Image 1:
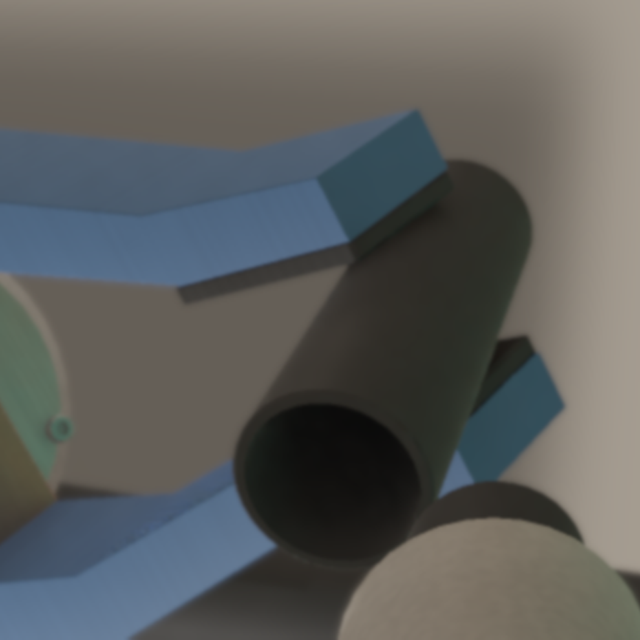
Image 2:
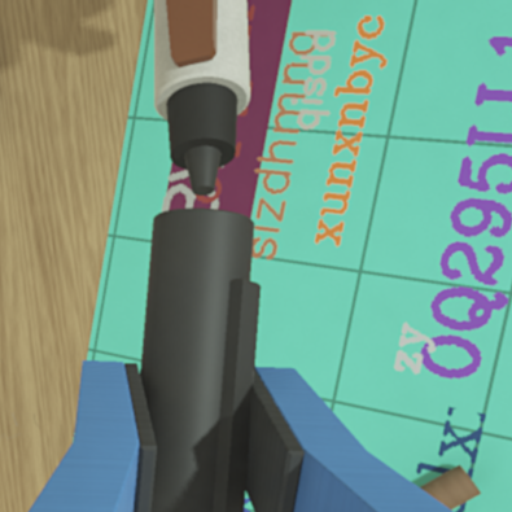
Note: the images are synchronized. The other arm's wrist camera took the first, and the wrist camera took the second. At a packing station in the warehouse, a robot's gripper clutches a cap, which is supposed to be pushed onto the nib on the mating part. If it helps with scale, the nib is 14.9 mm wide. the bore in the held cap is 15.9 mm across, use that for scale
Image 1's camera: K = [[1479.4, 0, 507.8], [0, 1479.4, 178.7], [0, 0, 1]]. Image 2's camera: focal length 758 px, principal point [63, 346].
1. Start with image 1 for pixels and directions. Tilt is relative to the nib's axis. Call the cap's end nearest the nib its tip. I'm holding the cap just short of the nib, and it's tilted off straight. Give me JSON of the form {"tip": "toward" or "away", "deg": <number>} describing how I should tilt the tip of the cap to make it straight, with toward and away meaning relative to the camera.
{"tip": "toward", "deg": 9}
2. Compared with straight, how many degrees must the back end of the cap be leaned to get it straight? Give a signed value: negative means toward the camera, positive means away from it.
+9°
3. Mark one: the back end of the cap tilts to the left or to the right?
right
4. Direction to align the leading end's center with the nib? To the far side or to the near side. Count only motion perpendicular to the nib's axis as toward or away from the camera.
Near side
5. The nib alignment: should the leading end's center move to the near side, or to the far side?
Near side
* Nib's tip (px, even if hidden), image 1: [496, 516]
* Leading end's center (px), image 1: [331, 483]
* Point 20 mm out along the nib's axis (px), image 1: [498, 417]
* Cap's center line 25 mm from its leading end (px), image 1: [398, 350]
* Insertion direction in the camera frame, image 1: [0.00, 0.22, -0.97]
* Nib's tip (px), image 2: [203, 190]
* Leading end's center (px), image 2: [203, 220]
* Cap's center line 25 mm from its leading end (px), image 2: [192, 357]
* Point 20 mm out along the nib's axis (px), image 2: [204, 282]
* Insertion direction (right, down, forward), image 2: [0.03, -0.96, 0.26]
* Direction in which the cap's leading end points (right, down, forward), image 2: [0.09, -0.99, 0.06]
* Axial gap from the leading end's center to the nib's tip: 13.4 mm
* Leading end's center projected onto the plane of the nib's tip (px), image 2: [202, 154]
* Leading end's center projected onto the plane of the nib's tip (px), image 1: [311, 556]
